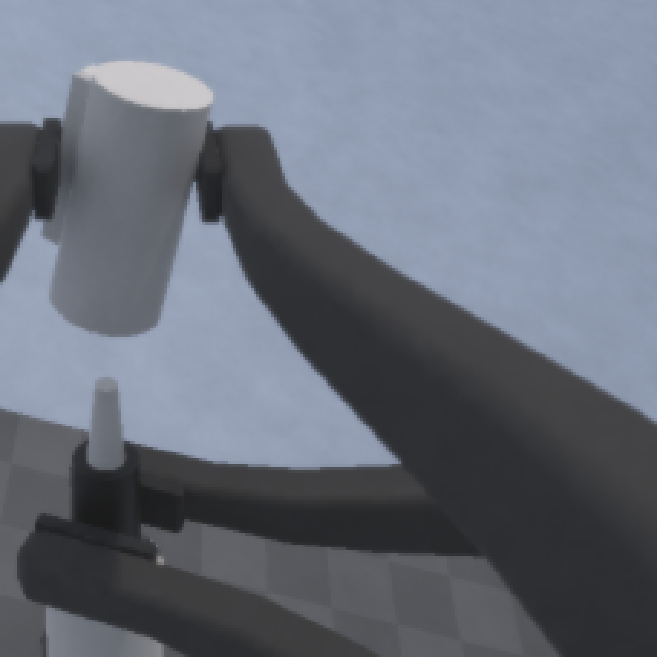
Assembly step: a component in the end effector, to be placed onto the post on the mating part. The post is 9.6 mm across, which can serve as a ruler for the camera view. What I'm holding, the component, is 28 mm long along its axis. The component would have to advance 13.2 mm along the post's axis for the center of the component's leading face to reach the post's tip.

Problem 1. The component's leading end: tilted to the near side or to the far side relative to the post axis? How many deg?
1° to the far side
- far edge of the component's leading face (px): (105, 275)
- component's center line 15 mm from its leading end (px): (129, 191)

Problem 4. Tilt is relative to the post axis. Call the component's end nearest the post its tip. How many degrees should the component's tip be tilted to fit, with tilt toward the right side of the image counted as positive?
11°

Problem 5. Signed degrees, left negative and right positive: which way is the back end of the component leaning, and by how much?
+11°

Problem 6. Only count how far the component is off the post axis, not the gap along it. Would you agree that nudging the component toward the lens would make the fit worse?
Yes

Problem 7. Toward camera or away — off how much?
3.4 mm toward the camera.
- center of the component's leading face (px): (104, 304)
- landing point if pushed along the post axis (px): (104, 400)
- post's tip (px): (106, 384)
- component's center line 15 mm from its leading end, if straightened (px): (105, 188)
